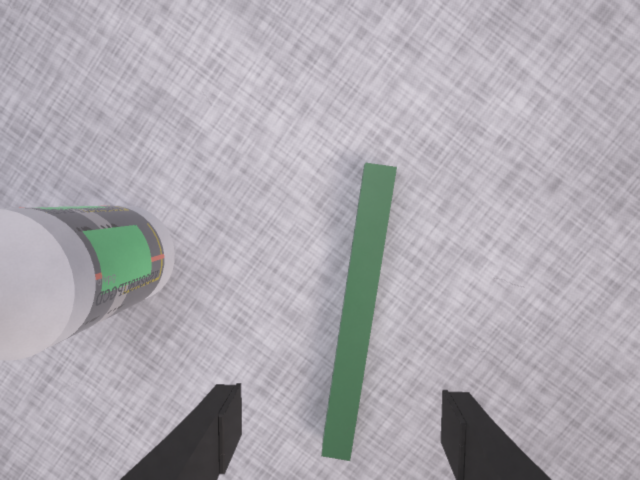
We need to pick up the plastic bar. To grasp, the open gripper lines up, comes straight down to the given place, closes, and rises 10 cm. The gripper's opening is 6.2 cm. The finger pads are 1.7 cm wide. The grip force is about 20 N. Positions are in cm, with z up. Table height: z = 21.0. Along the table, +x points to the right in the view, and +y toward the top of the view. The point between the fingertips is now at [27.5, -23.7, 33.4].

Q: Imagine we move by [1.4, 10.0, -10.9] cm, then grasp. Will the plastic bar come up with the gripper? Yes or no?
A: No

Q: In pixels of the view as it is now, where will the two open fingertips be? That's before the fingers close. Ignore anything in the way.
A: [311, 137] and [424, 137]

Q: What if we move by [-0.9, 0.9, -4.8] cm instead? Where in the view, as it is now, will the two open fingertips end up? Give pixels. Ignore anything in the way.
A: [248, 330] and [392, 334]

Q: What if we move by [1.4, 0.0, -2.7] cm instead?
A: [295, 373] and [461, 378]

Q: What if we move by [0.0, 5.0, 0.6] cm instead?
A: [234, 254] and [450, 257]

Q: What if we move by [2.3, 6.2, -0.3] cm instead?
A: [316, 212] and [524, 214]

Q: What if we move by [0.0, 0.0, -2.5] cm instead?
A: [258, 375] and [425, 380]
